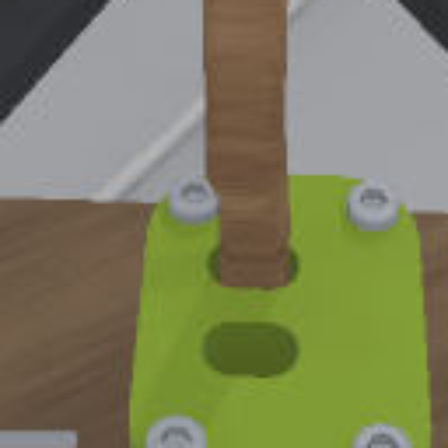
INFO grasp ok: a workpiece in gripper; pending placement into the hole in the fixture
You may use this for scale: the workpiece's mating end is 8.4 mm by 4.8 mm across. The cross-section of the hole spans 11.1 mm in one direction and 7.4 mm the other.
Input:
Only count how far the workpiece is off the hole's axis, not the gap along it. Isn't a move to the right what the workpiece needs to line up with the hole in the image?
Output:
Yes
